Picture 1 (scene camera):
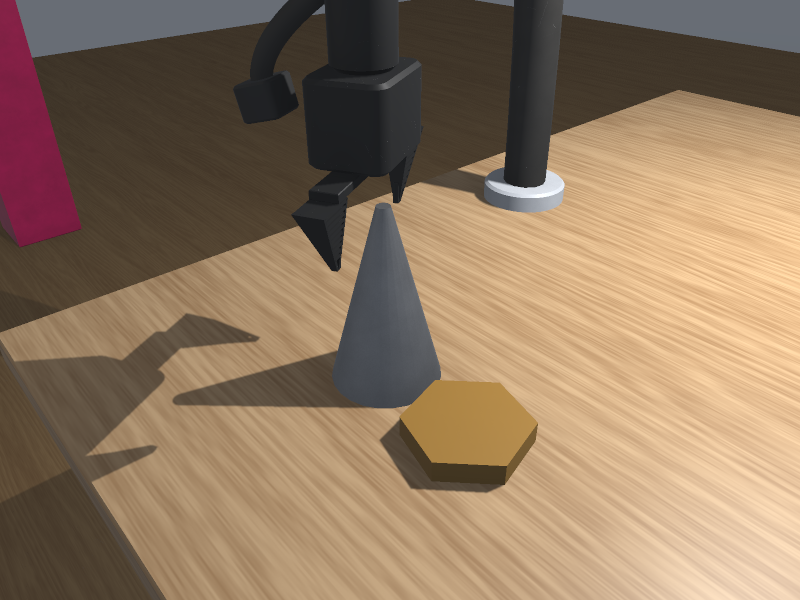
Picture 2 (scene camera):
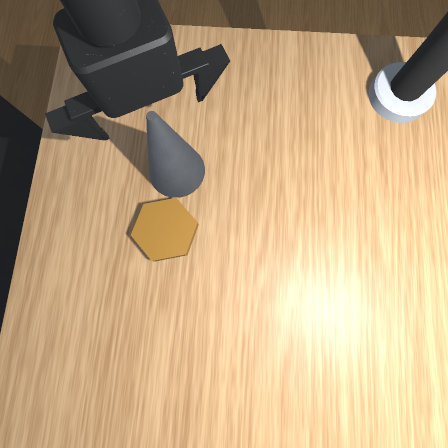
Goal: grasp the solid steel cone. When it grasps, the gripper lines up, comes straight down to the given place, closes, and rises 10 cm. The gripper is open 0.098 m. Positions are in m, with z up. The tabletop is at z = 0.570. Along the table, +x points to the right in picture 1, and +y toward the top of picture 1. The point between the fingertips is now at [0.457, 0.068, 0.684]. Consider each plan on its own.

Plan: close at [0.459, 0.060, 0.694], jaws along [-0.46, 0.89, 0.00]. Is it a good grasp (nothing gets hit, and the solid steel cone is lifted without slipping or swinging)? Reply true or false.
false

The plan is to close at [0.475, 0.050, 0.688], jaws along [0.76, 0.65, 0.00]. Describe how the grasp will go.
The fingers miss it, and close on air.

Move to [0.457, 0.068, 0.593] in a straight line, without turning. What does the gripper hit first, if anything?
The solid steel cone

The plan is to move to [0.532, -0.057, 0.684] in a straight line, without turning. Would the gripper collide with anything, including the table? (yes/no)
no
